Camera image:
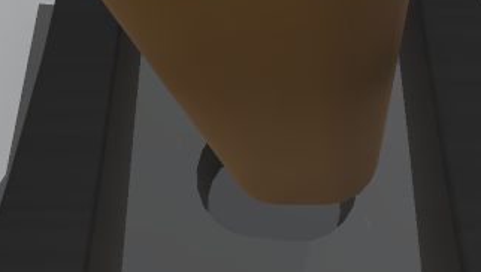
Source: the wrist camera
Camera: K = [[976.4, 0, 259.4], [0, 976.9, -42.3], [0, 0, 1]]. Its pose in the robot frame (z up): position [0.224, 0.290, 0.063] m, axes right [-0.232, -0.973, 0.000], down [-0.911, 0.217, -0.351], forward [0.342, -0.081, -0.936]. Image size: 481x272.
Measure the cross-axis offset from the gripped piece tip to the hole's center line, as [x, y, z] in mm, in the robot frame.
[-1.4, 3.8, 0.0]

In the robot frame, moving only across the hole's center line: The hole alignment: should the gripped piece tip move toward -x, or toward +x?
-x

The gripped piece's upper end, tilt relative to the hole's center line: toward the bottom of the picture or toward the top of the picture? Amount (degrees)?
0°

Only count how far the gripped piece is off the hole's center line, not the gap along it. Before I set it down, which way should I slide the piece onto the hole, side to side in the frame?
Left

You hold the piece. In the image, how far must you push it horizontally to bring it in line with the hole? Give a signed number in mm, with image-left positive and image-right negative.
+3.4 mm

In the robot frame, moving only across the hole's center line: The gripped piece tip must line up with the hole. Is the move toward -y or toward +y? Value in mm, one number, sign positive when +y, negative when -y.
3.8

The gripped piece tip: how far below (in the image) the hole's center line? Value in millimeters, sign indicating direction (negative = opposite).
-2.2

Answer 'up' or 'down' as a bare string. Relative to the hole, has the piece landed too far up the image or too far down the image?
up

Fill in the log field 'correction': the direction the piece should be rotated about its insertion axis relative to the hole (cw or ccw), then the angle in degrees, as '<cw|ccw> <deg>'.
cw 6

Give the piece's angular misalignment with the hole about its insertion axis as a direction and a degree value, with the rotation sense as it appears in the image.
anticlockwise 6 deg

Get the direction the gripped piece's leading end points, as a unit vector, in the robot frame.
[-0.03, -0.08, -1.00]

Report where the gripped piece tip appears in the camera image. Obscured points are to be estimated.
(302, 150)

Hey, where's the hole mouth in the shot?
(277, 177)

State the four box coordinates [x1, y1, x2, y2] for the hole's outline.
[196, 117, 357, 241]

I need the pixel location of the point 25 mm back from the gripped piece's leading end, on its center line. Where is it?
(293, 113)

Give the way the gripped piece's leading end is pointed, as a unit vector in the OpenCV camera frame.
[0.08, 0.36, 0.93]

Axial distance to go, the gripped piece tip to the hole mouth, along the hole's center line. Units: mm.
Can't tell exactly when looking along the axis: probably 0 to 16 mm. A side view would settle it.

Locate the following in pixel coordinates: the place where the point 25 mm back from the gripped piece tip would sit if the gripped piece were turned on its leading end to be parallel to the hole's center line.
(311, 114)

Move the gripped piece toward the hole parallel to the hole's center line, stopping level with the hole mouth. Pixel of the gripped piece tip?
(299, 162)

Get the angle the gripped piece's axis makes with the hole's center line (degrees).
5
